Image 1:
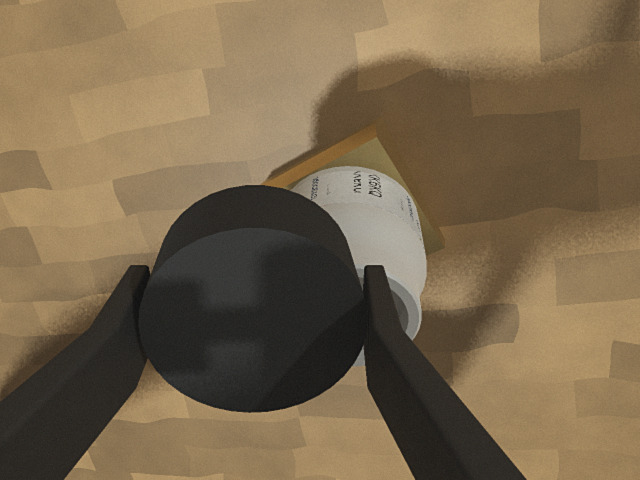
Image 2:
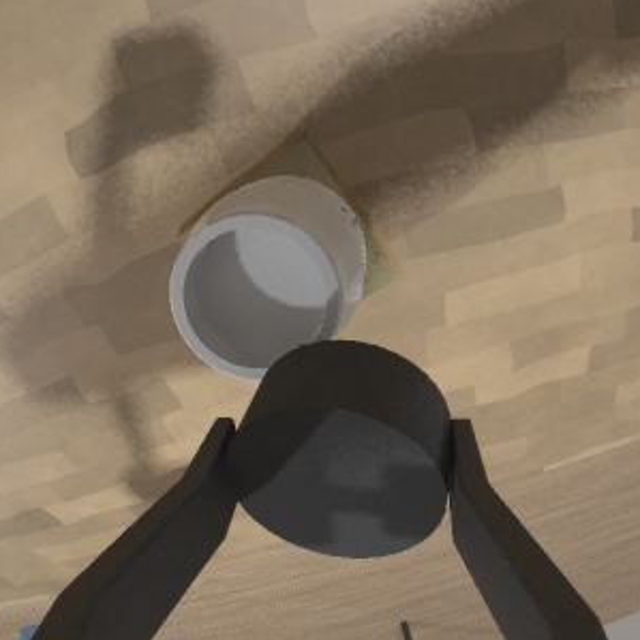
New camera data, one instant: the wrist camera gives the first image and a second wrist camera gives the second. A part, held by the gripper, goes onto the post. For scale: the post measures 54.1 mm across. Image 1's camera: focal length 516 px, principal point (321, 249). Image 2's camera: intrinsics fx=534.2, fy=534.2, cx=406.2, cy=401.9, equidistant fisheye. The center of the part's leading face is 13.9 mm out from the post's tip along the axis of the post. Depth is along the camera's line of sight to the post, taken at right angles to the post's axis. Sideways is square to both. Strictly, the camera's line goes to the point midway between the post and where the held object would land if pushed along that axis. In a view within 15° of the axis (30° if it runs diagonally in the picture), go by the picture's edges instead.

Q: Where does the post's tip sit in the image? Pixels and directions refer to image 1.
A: (347, 321)
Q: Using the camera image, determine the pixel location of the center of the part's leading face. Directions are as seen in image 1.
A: (257, 274)
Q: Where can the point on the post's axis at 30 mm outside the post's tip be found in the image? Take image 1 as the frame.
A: (347, 389)
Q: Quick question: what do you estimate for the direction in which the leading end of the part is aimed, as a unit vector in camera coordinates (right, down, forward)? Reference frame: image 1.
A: [-0.10, -0.47, 0.87]
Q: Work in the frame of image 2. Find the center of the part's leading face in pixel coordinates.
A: (351, 423)
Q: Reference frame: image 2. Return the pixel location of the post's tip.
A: (252, 301)
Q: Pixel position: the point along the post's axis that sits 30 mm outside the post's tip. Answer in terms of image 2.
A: (226, 339)
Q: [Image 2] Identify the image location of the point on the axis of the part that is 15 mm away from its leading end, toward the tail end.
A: (342, 459)
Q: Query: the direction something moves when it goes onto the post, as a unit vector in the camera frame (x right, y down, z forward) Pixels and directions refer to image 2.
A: [-0.04, -0.49, 0.87]
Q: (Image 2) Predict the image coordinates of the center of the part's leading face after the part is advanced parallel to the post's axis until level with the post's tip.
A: (353, 400)
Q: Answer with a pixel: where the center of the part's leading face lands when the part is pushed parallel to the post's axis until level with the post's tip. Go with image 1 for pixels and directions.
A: (263, 246)
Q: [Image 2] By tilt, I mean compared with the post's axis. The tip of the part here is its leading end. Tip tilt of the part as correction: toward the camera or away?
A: As correction, the tip should be tilted 12° away from the camera.
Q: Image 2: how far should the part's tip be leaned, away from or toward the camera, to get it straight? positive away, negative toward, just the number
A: +12°
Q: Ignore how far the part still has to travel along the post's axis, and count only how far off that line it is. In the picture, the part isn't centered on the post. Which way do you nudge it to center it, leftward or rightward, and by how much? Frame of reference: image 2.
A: Leftward, 39.1 mm
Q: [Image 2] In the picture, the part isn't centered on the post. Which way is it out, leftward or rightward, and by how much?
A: Rightward, 39.1 mm
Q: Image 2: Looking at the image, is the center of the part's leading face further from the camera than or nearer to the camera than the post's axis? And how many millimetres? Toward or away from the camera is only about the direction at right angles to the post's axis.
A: 21.5 mm further
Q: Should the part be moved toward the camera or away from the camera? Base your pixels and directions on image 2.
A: toward the camera
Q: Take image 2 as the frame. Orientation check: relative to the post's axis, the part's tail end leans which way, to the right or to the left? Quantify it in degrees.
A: 4 degrees left
